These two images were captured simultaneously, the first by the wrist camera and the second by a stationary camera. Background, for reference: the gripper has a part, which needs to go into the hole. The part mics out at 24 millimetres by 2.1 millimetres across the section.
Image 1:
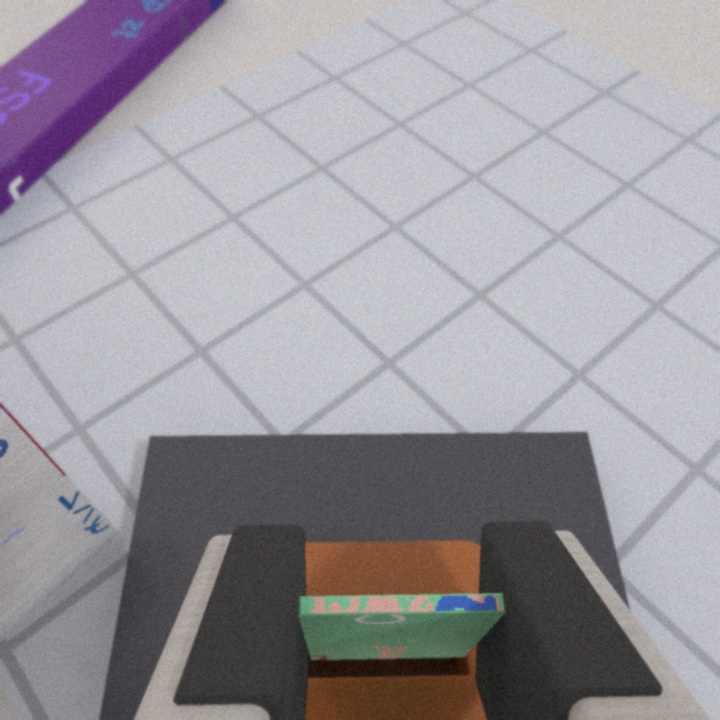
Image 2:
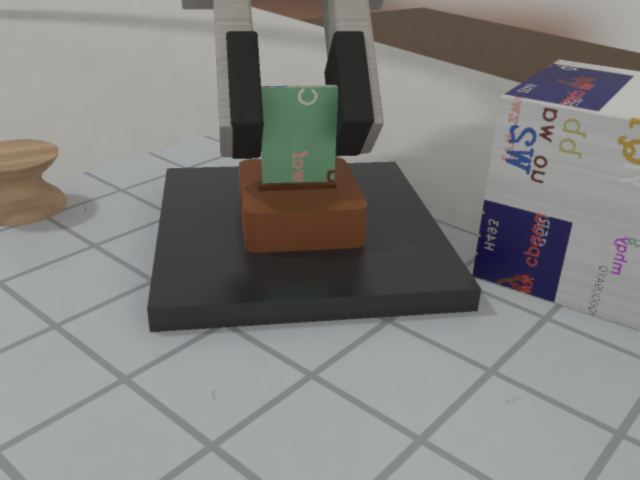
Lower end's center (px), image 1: x=387, y=651
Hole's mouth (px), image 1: x=386, y=661
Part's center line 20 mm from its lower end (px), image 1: x=395, y=625
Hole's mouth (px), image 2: x=297, y=186
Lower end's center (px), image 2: x=298, y=181
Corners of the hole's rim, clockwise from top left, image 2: x=258, y=185, x=335, y=182, x=337, y=188, x=259, y=190
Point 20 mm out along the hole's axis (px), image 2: x=298, y=129
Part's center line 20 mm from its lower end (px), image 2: x=299, y=123
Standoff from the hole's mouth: 2.4 mm
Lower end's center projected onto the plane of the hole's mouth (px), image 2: x=298, y=188
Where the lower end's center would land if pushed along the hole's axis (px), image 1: x=386, y=653
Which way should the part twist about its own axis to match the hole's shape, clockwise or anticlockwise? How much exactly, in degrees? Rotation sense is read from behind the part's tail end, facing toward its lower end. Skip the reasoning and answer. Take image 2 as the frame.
0°
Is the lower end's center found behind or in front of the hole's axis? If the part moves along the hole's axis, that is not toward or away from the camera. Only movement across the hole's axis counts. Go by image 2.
In front
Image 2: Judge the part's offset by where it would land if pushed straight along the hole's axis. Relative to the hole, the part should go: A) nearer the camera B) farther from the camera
B
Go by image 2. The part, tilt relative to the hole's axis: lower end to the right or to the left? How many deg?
0°
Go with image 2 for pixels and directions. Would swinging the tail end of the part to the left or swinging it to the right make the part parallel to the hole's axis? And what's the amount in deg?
0°
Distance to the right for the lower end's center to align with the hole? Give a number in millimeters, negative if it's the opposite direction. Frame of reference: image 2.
-0.1
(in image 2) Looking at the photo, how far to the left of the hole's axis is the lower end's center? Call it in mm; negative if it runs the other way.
-0.1
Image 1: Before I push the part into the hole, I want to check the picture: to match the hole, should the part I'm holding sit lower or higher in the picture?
lower
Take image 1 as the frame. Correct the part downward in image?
Yes
